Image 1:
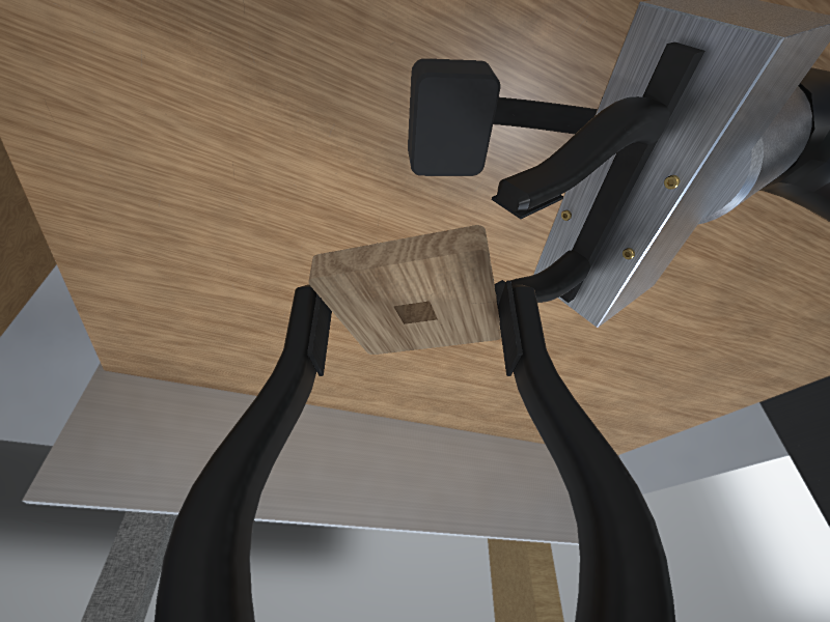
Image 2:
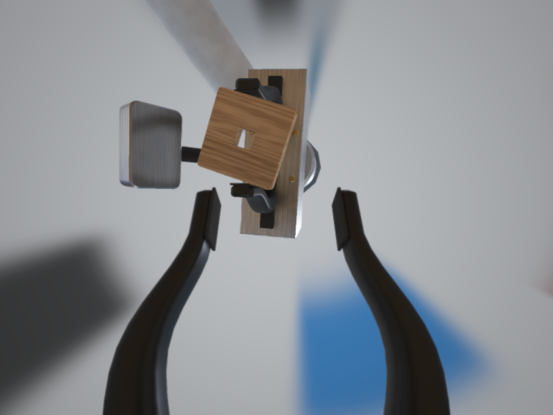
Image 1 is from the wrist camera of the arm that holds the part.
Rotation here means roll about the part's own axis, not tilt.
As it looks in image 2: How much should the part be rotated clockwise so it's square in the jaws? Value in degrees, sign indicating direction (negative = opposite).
-15
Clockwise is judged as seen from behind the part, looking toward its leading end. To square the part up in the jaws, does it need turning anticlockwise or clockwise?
Clockwise
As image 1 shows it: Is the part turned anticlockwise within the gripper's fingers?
Yes
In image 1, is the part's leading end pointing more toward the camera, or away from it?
Away
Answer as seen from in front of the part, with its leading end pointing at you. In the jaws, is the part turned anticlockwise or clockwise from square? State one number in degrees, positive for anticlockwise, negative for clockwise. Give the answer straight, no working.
-15
